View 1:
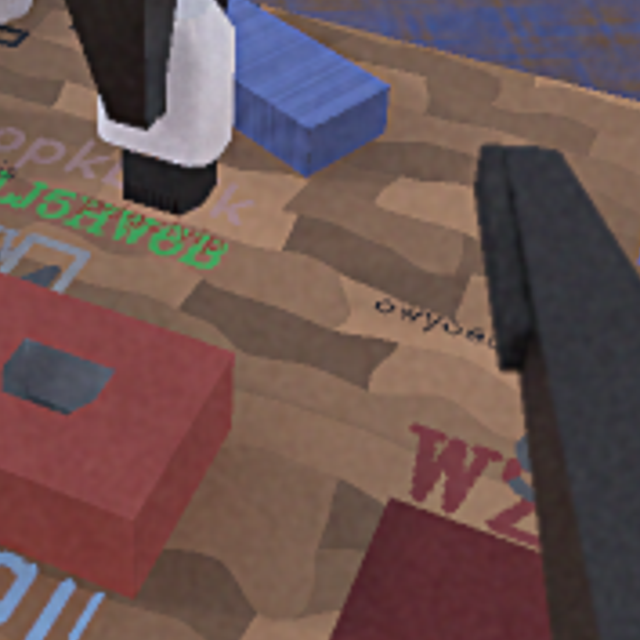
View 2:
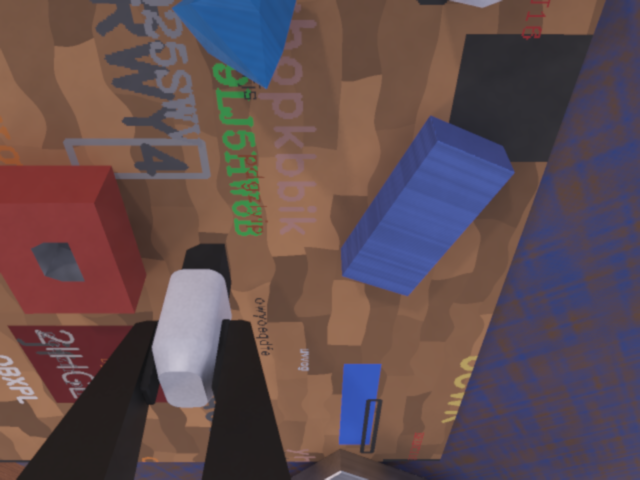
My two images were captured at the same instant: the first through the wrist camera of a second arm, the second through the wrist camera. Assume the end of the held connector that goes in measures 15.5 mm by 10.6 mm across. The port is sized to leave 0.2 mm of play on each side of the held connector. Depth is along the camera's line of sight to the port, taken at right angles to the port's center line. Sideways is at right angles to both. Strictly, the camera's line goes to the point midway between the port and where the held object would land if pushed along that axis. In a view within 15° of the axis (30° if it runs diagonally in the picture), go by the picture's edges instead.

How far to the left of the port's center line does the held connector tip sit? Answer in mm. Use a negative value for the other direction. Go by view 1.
-18.7
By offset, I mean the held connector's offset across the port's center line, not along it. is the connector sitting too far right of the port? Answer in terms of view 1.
yes
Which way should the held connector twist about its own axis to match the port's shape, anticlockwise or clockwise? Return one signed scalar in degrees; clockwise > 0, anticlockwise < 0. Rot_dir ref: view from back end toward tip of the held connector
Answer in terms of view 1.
+1
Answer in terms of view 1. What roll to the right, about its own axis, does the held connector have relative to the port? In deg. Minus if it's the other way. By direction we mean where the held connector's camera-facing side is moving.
+1
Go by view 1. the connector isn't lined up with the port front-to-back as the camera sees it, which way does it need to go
forward, toward the camera
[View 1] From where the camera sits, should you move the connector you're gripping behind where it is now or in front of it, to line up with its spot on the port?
In front
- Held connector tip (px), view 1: (164, 191)
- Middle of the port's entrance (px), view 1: (52, 378)
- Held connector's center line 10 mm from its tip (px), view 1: (164, 145)
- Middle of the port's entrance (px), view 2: (57, 262)
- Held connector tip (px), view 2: (209, 263)
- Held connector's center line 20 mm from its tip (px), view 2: (197, 320)
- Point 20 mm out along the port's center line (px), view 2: (30, 318)
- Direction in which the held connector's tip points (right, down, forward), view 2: [-0.01, -0.69, 0.72]
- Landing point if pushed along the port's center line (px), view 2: (210, 255)
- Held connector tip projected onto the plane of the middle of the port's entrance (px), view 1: (164, 203)
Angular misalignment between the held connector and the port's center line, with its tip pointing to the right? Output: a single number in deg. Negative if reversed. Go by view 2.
0
